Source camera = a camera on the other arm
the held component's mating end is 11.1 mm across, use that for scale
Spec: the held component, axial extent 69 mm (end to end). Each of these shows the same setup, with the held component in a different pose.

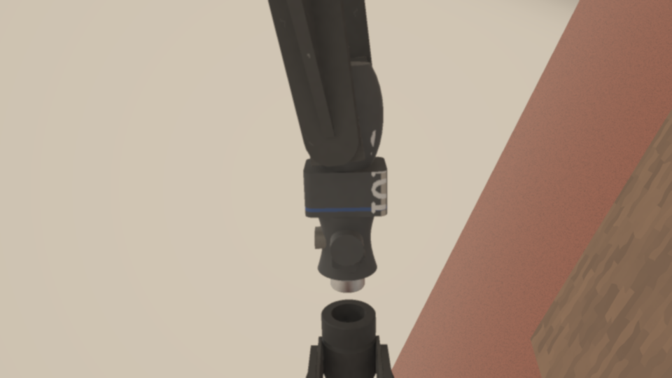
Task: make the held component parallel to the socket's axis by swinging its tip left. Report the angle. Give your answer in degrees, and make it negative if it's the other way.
0
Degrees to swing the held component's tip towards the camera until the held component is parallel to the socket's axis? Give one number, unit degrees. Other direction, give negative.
0
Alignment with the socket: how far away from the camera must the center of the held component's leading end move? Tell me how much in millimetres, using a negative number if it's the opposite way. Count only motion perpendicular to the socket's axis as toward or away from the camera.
-0.1
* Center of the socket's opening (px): (348, 312)
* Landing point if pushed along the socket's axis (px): (348, 312)
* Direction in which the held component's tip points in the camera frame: [0.03, 0.95, 0.31]
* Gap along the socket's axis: 10.2 mm

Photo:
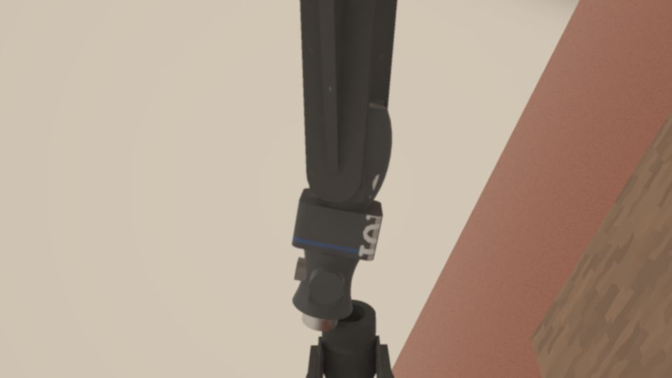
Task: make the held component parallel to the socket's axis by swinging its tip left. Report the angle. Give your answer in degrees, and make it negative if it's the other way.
-12
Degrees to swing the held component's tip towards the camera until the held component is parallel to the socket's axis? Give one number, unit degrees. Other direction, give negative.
-3
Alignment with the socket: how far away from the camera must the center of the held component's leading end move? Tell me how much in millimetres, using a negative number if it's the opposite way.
+6.8
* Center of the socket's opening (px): (348, 312)
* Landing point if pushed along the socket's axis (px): (319, 325)
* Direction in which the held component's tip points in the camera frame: [-0.18, 0.95, 0.26]
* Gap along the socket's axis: 1.2 mm

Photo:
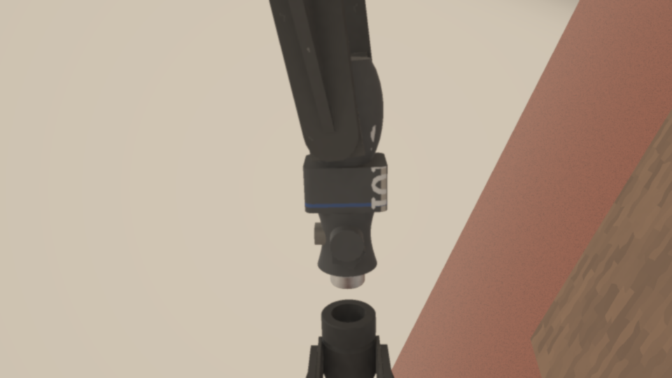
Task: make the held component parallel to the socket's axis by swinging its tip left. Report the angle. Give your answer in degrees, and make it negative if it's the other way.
0
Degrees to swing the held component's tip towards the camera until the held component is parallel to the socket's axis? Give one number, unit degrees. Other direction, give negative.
0
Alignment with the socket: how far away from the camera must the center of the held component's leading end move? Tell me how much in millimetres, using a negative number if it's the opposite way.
0.0
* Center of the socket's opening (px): (348, 312)
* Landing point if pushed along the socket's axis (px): (348, 312)
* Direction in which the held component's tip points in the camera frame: [0.03, 0.95, 0.31]
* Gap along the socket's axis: 11.6 mm

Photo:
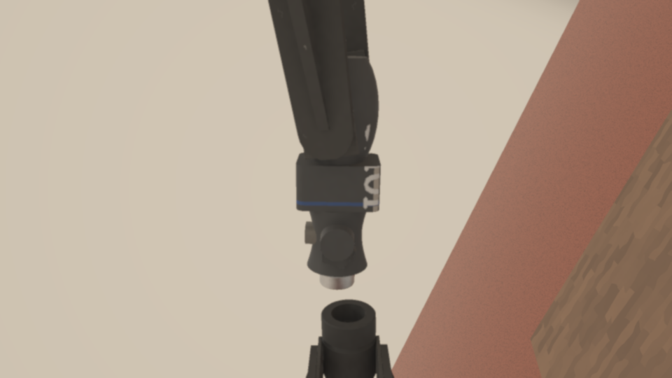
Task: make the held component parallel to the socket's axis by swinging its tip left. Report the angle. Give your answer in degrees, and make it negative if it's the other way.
-2
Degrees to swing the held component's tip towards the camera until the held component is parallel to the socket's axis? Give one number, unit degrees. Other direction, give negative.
-1
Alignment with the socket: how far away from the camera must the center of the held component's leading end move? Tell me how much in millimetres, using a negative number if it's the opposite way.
+1.5
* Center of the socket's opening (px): (348, 312)
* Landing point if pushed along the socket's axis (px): (337, 315)
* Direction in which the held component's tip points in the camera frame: [-0.01, 0.96, 0.29]
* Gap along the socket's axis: 12.2 mm

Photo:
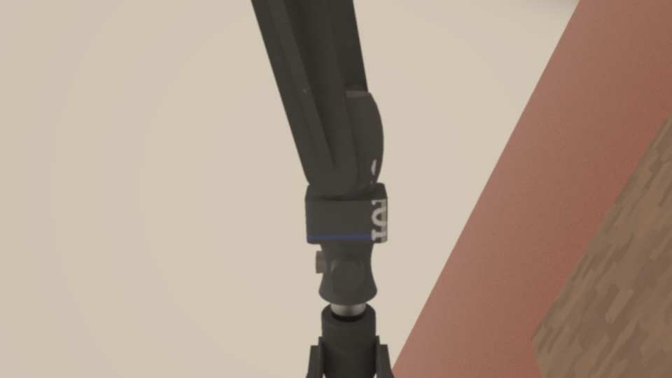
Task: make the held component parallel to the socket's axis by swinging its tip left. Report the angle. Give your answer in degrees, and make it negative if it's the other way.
0
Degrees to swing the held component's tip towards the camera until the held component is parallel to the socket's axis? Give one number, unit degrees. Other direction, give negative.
0
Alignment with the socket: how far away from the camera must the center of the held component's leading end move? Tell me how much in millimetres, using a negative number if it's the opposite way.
0.0
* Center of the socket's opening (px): (348, 312)
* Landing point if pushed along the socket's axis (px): (348, 312)
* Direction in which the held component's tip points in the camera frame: [0.02, 0.95, 0.32]
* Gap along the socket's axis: 1.9 mm

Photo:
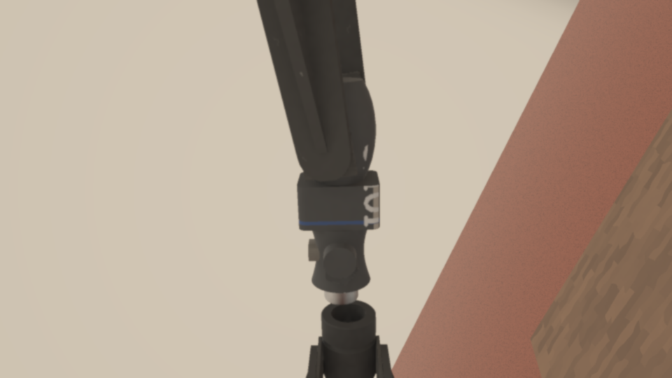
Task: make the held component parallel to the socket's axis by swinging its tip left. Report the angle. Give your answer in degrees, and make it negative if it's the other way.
0
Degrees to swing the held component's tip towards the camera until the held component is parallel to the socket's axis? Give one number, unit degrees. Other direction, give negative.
-1
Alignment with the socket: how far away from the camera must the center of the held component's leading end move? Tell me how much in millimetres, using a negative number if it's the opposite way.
-0.6
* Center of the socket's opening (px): (348, 312)
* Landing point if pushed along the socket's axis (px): (341, 312)
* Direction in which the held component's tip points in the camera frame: [0.03, 0.95, 0.30]
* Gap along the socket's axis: 5.7 mm

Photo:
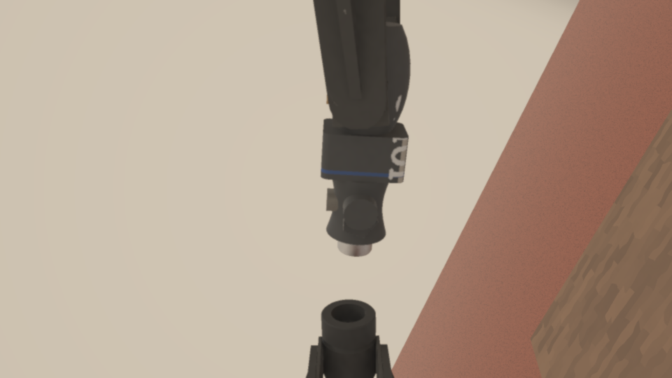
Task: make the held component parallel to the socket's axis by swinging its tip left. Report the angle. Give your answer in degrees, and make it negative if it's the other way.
-5
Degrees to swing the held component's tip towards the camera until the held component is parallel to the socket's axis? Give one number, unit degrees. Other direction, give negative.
+5
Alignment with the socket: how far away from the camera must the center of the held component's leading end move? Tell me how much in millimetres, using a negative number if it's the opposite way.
-3.5
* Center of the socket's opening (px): (348, 312)
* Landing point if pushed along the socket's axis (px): (355, 307)
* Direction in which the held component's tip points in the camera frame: [-0.06, 0.92, 0.39]
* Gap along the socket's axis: 21.3 mm

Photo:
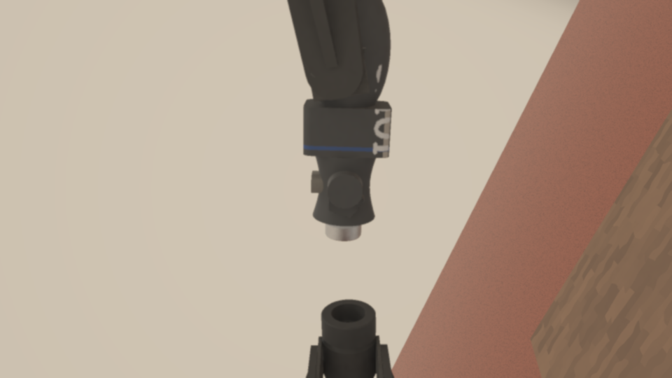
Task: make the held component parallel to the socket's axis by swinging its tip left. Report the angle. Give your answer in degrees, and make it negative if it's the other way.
-3
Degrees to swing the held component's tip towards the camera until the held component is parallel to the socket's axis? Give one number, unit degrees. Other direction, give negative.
-1
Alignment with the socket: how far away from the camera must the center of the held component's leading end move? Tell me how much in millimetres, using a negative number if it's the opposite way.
+1.5
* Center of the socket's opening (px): (348, 312)
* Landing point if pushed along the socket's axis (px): (345, 315)
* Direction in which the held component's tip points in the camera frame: [-0.03, 0.95, 0.30]
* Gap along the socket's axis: 28.3 mm
